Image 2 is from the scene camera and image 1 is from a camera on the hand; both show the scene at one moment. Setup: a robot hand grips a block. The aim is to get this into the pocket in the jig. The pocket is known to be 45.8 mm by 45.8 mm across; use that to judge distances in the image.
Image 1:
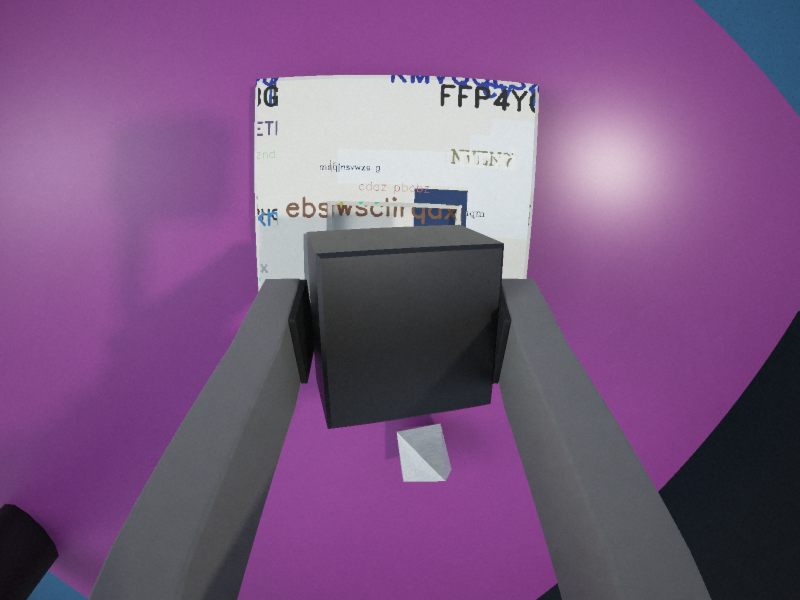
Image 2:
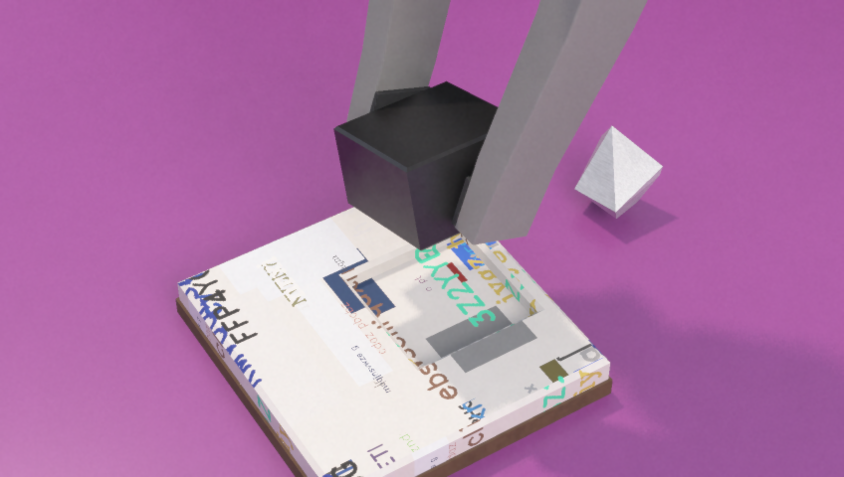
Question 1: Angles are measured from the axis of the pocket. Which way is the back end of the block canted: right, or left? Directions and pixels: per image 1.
It's canted right.

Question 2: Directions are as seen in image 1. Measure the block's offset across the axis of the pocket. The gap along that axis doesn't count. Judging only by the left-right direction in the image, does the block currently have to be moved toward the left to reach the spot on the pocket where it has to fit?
Yes

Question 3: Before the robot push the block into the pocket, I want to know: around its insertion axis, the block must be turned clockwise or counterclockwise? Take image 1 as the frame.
Clockwise

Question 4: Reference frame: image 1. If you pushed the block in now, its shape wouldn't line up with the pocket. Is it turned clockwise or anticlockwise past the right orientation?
It's turned anticlockwise past it.
